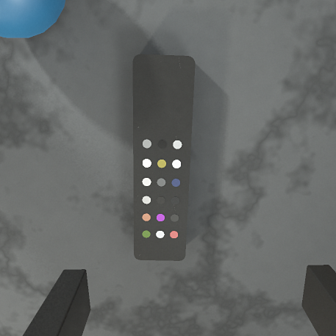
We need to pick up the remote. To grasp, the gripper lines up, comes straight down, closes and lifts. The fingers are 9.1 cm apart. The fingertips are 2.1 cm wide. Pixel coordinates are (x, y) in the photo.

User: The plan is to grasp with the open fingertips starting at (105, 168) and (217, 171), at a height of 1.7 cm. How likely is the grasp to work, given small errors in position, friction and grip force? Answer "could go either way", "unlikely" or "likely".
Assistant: could go either way
